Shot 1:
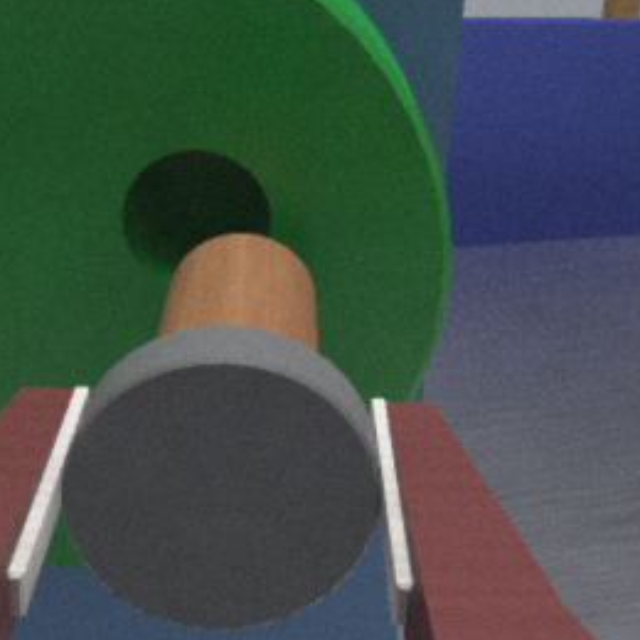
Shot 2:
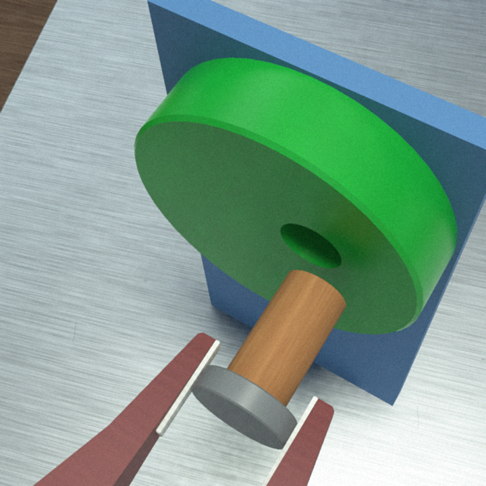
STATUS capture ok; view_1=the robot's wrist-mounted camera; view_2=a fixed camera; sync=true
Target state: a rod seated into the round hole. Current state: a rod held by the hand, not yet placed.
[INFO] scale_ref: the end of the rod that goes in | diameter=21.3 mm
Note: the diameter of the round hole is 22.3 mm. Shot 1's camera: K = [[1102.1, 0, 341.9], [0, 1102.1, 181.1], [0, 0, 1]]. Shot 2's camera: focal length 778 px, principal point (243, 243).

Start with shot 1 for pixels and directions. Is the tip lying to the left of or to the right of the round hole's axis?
Right

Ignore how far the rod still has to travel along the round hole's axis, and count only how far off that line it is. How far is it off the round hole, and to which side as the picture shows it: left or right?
8.4 mm to the right

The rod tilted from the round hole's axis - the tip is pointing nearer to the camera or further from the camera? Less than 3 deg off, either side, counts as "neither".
neither

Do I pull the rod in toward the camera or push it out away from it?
Pull it in toward the camera, 7.9 mm.

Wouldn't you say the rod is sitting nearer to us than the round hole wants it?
No
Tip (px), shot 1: (242, 302)
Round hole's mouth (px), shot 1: (196, 221)
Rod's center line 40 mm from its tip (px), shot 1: (226, 456)
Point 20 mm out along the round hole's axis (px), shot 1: (184, 275)
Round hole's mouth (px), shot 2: (310, 246)
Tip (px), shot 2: (316, 290)
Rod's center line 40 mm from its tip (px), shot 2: (251, 395)
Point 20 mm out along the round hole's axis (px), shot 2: (278, 296)
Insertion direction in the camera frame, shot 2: [0.52, -0.76, 0.37]
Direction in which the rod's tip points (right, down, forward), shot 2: [0.52, -0.76, 0.37]
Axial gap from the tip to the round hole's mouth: 8.9 mm
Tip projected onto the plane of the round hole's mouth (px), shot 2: (329, 269)
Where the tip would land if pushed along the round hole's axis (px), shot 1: (244, 277)

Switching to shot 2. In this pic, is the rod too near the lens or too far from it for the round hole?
Too far

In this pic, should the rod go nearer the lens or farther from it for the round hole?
Nearer

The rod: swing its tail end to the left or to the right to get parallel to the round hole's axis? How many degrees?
0 deg
